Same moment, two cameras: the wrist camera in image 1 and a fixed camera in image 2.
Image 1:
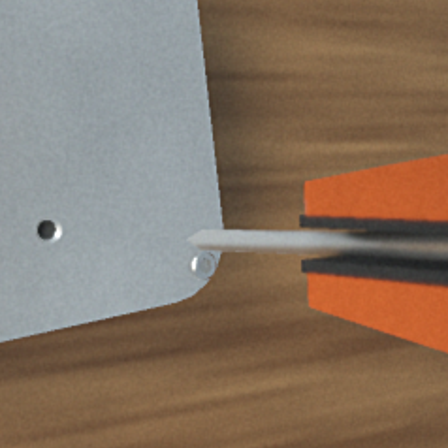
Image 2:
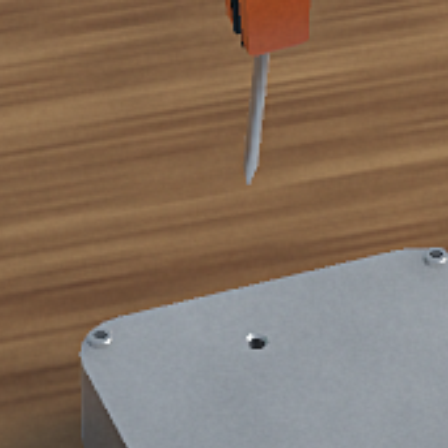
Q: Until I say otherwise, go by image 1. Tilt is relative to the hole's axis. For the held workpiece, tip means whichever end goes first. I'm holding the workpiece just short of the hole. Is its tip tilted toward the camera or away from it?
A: Away from the camera.
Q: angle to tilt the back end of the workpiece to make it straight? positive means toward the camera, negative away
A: -2°
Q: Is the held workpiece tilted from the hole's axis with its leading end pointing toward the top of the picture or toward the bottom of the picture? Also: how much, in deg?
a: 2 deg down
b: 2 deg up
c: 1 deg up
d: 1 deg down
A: a
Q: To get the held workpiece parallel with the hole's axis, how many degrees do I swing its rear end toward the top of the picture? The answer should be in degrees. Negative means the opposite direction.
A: -2
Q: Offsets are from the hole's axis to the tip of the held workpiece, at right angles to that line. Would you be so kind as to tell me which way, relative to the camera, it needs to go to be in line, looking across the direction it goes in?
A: Toward the camera
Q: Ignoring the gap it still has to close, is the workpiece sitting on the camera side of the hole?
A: No
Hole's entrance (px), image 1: (48, 230)
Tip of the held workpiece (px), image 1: (188, 239)
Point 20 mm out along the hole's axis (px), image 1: (104, 236)
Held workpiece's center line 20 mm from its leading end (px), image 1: (275, 242)
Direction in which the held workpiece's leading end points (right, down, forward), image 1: [-0.46, 0.07, 0.88]
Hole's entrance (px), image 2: (256, 341)
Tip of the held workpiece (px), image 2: (248, 183)
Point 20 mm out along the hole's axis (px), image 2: (261, 258)
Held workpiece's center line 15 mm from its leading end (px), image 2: (255, 114)
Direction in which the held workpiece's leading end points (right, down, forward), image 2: [-0.02, 0.65, 0.76]
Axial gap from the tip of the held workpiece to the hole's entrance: 37.7 mm
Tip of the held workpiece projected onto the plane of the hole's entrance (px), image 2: (239, 345)
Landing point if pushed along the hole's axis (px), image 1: (67, 227)
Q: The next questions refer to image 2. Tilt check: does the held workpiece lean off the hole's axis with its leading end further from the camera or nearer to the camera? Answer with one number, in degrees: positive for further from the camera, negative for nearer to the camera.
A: 2
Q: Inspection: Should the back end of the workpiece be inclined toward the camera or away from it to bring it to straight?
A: The back end should be inclined 2° away from the camera.
